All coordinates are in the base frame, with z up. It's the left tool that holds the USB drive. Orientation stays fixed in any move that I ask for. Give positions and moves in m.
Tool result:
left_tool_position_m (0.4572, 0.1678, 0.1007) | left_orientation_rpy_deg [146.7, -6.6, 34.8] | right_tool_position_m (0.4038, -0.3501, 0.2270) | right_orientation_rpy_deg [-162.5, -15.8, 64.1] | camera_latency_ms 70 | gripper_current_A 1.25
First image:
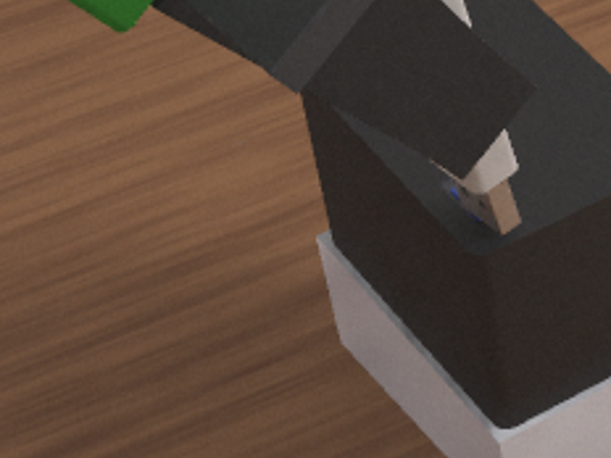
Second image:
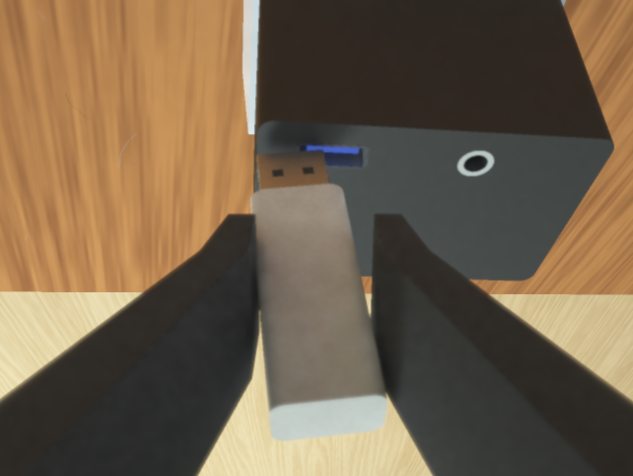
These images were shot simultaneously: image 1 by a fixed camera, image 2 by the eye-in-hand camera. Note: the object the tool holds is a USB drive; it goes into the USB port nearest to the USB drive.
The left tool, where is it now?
(0.4572, 0.1678, 0.1007)
